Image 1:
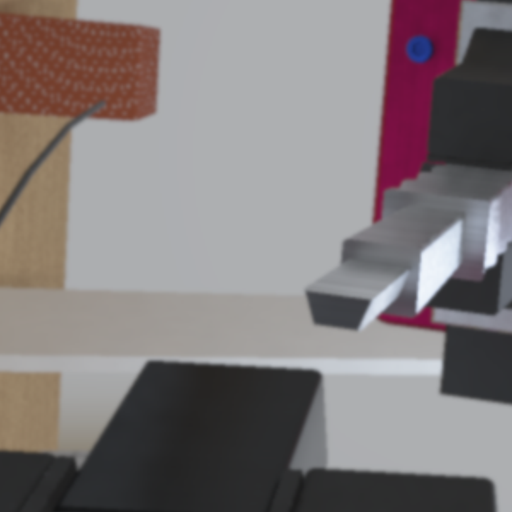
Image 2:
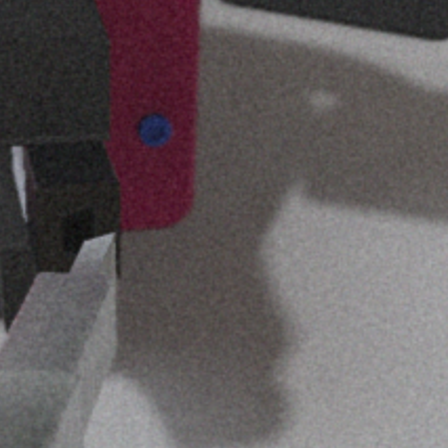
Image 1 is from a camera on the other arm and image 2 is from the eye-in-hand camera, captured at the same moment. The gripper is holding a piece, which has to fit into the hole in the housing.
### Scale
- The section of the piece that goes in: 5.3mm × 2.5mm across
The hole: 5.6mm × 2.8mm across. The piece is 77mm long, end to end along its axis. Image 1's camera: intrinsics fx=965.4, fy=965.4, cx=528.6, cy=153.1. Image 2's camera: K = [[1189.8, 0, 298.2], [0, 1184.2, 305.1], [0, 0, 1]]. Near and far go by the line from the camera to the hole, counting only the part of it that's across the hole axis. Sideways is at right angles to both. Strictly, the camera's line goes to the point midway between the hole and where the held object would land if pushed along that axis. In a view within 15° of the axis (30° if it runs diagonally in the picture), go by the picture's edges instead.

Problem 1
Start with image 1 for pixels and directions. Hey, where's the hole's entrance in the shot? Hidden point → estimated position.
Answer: x=238, y=415
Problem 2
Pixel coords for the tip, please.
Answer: x=337, y=311
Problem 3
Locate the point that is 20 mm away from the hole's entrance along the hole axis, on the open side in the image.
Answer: x=314, y=247
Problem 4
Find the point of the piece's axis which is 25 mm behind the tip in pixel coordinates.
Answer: x=422, y=243
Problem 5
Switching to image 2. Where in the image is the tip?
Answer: x=101, y=260
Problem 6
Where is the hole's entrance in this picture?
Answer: x=79, y=235
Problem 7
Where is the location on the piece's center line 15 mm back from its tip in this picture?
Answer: x=65, y=340
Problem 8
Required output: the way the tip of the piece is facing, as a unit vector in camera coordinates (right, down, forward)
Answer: [0.02, -0.43, 0.90]
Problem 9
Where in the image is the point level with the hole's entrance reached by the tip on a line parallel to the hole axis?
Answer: x=81, y=199
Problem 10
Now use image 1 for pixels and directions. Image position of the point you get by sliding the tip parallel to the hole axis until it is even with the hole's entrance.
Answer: x=298, y=415
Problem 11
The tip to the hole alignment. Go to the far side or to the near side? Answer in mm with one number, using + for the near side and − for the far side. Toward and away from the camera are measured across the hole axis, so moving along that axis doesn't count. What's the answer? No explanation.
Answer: -1.6
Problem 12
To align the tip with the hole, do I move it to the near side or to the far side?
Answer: Far side
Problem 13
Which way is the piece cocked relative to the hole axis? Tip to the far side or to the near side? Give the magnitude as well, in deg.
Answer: 15.3° to the near side
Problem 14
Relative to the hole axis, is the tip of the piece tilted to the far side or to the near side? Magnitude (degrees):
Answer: 15.3° to the near side
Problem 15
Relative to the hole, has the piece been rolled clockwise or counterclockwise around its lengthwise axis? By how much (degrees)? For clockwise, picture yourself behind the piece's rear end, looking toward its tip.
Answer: 1.7° counterclockwise
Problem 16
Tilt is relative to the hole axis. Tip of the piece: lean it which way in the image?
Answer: Right
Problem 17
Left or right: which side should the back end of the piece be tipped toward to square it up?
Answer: Left
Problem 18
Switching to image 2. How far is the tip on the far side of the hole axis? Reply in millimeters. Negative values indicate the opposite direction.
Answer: -3.5
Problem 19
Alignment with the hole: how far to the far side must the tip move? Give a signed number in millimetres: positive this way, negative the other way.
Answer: 3.5
